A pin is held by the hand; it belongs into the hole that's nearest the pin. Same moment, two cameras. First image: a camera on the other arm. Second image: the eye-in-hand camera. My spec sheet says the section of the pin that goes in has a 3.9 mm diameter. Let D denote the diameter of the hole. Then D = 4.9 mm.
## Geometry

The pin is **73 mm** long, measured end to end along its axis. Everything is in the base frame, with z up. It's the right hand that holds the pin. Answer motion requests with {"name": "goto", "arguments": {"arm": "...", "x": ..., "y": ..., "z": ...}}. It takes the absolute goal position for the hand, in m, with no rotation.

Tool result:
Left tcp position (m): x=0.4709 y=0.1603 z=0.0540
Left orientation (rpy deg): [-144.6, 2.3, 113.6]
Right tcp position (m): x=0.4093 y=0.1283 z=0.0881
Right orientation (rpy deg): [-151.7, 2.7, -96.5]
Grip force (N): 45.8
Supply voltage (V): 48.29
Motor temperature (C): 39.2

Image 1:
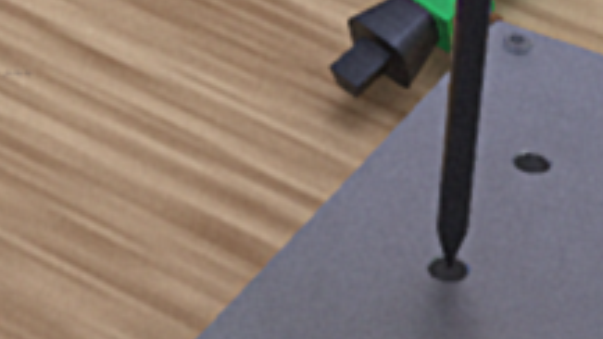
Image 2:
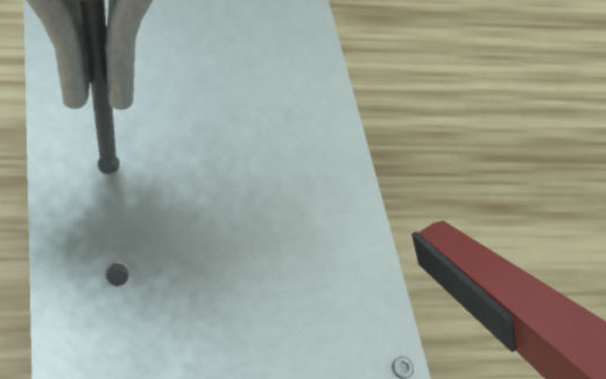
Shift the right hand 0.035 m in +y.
{"name": "goto", "arguments": {"arm": "right", "x": 0.4093, "y": 0.1633, "z": 0.0881}}
